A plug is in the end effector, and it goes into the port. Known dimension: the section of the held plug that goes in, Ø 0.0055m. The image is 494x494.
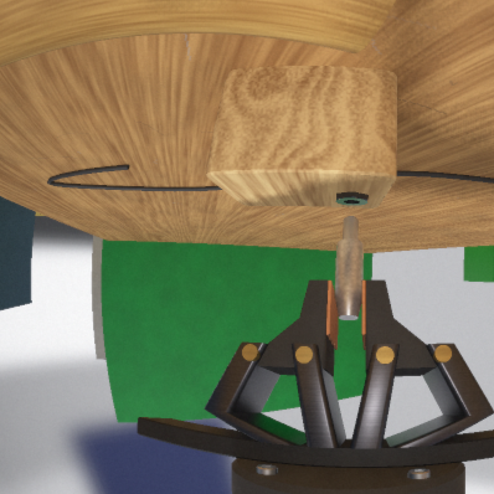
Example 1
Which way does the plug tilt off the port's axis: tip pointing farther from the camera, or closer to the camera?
Farther
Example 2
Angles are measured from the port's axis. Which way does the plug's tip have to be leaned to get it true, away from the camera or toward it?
Toward
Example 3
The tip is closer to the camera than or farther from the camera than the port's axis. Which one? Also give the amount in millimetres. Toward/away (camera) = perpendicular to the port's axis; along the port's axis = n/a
0 mm
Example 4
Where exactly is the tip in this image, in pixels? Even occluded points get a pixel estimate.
(350, 218)
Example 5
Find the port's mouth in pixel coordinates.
(351, 201)
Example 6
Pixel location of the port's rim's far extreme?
(351, 203)
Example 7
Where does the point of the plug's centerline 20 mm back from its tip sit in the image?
(349, 269)
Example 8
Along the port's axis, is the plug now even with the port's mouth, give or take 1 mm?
No
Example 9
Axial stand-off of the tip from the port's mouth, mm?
6 mm
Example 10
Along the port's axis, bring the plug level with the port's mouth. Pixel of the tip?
(351, 201)
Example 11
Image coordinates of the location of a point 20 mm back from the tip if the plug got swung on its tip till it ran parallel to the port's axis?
(349, 274)
